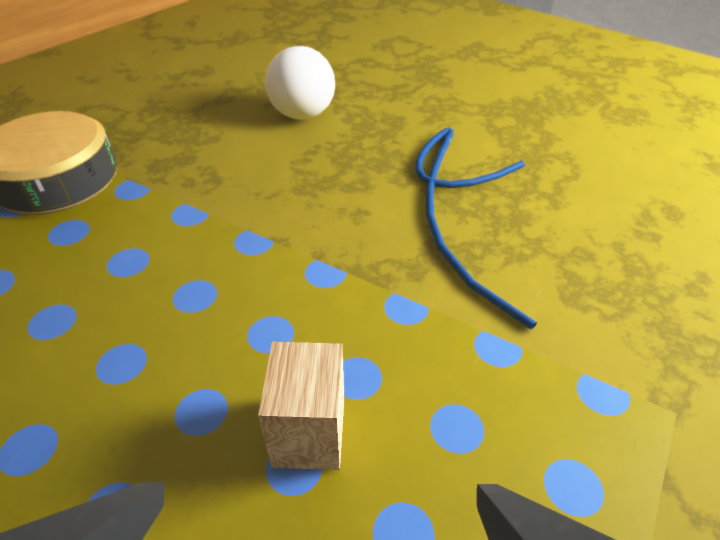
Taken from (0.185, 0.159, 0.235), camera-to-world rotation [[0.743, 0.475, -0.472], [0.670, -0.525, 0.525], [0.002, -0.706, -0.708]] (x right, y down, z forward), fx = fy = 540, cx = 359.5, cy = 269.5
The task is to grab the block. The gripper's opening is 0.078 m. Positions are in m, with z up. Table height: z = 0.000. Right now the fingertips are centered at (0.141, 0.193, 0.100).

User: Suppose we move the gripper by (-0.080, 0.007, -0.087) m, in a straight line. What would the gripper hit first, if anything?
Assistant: The block

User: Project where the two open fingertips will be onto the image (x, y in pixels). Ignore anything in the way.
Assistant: (124, 439) and (301, 440)

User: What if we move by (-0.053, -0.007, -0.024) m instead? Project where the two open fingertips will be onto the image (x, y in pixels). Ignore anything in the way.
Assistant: (71, 428) and (313, 430)

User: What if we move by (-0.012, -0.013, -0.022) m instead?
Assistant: (118, 532) and (399, 534)
